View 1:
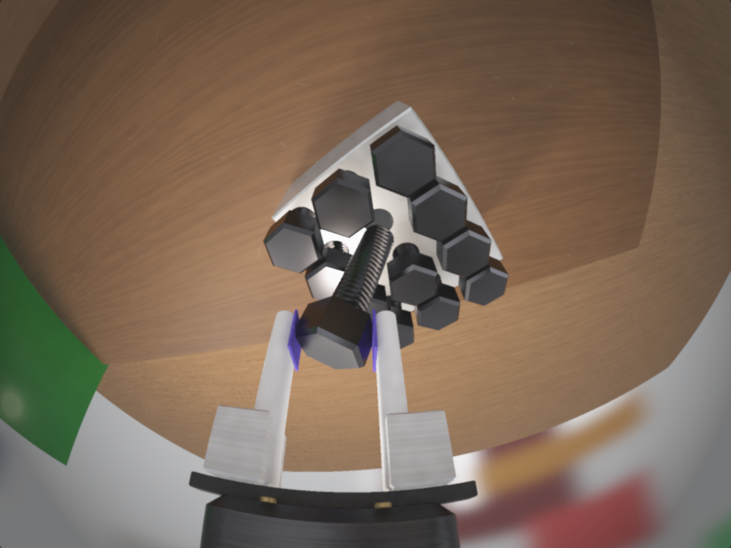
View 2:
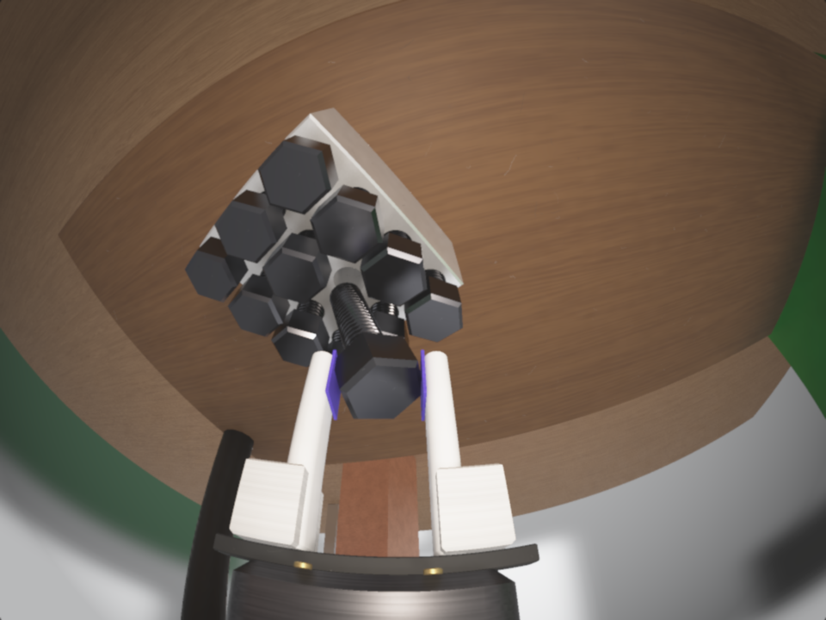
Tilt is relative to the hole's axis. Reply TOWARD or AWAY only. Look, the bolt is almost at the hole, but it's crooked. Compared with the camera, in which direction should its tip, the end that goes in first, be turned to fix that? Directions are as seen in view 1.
AWAY

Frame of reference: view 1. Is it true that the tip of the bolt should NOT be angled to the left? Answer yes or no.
no

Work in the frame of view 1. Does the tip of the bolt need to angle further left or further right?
Further left
